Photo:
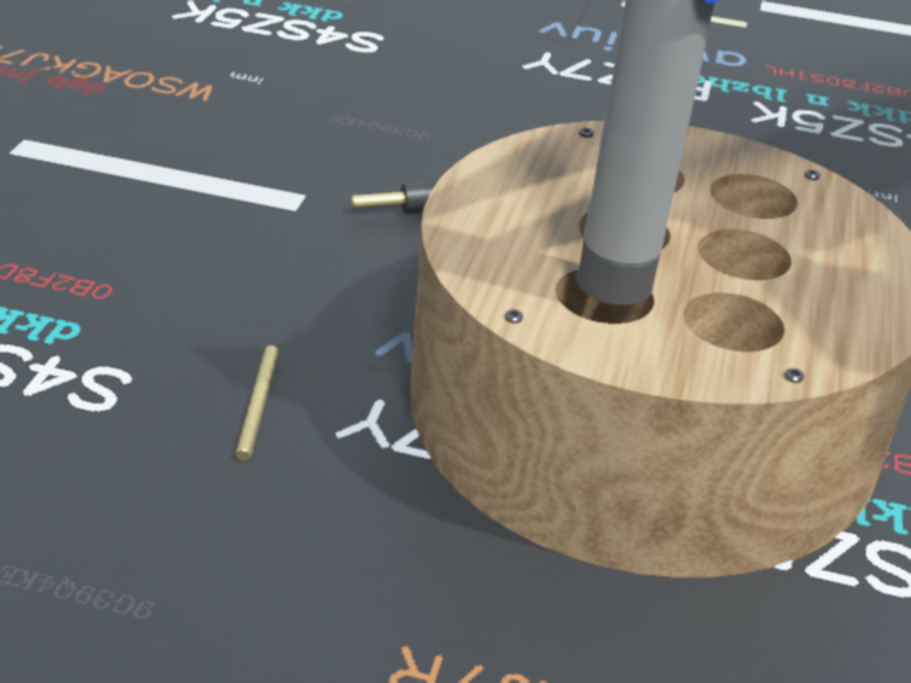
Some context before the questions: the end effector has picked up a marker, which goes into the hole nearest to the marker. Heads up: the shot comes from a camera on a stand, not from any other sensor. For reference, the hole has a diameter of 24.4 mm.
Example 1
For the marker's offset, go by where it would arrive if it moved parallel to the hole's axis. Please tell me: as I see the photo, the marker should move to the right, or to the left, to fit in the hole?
To the left
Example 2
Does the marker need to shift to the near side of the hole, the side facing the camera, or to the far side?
near
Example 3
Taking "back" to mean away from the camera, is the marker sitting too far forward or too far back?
too far back
